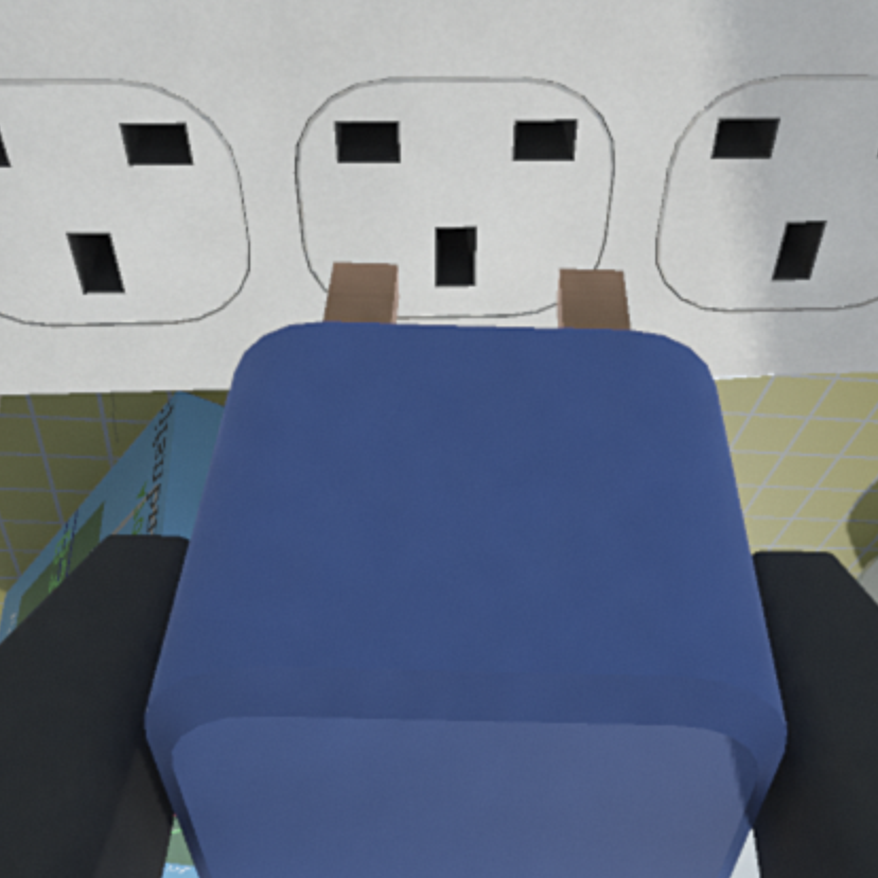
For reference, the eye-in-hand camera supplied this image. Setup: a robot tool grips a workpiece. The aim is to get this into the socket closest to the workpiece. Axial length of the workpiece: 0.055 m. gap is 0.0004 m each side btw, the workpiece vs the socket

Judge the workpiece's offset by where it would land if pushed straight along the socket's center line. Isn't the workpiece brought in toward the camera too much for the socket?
Yes
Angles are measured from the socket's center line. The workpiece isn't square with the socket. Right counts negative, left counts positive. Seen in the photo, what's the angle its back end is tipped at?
5°
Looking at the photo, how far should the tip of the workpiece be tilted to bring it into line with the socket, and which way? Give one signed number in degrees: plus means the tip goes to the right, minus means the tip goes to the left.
-5°
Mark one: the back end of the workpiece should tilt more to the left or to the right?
right
